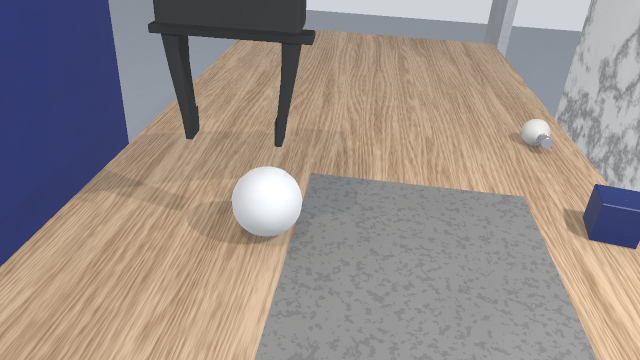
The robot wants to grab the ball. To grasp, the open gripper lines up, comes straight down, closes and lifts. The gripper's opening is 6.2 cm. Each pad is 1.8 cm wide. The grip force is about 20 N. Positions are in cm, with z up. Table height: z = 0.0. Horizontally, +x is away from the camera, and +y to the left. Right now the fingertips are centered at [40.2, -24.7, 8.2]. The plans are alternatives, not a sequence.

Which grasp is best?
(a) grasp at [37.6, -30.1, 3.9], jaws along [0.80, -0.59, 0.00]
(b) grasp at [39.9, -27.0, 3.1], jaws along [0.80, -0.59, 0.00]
(b)

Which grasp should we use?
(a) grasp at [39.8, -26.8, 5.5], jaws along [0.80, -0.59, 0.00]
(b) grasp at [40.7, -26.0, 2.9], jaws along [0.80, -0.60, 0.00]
(b)

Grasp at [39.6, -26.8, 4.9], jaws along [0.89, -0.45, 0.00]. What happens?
It slips out of the fingers as they lift.
